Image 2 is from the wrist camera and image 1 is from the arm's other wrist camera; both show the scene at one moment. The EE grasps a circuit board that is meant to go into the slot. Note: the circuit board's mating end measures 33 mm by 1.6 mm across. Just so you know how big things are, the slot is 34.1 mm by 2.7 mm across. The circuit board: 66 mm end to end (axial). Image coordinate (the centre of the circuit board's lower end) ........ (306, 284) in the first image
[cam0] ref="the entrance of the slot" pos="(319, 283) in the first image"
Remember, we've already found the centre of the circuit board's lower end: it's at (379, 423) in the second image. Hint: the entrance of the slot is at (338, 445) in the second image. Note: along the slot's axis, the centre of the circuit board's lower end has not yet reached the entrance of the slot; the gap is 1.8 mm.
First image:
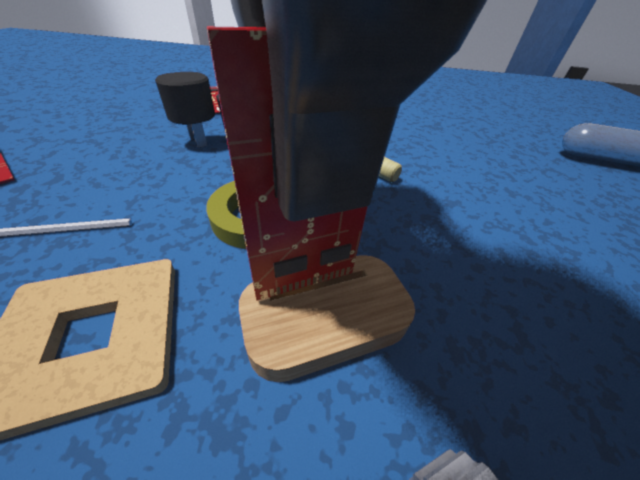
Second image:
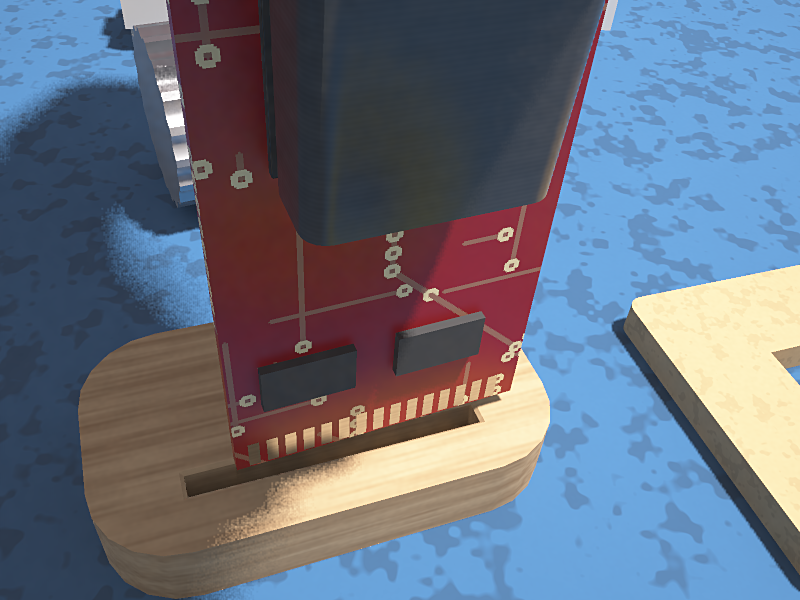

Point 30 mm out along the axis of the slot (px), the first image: (326, 213)
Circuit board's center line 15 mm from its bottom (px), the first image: (307, 253)
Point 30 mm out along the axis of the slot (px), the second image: (341, 242)
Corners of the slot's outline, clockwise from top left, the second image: (183, 474), (471, 402), (480, 420), (187, 495)
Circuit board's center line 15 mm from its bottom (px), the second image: (385, 333)
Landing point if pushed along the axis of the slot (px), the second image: (378, 433)
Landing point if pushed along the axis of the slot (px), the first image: (306, 287)
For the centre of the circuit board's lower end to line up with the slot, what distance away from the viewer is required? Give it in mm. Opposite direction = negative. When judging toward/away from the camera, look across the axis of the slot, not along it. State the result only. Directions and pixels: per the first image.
2
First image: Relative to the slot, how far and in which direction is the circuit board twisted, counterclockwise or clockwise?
It's twisted 3° counterclockwise.
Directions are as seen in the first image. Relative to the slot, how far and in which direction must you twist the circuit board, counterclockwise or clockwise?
Twist it 3° clockwise.
